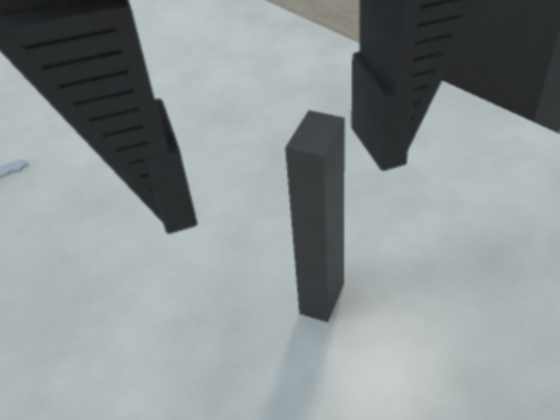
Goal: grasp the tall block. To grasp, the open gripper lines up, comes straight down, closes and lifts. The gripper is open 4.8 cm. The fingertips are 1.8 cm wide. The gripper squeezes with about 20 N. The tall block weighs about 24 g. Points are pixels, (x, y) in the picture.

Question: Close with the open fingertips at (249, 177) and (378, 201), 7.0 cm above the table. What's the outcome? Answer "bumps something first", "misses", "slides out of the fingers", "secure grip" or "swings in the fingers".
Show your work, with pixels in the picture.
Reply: Way in: clear.
The fingers overlap it by 2.4 cm from their tips.
Width at the pads: 1.3 cm
Once gripped, the pads press on it head-on.
Weight: about 24 g
Center of mass: (319, 227), 0.4 cm horizontally from the middle of where it's gripped
The pads can hold that.
Answer: secure grip
